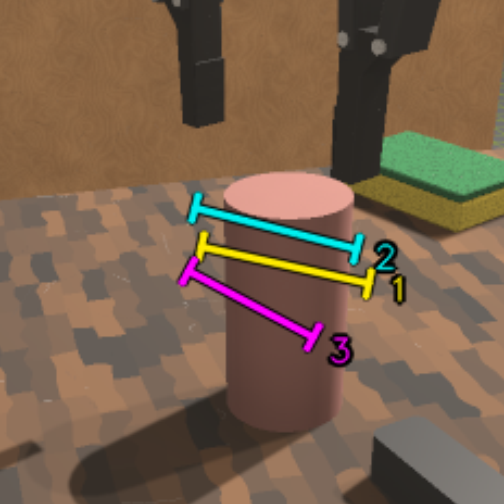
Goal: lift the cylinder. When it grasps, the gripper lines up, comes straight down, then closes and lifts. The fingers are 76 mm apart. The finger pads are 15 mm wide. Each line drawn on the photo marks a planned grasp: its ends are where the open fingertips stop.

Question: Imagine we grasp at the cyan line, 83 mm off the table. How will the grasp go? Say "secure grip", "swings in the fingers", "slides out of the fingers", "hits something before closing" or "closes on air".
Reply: secure grip
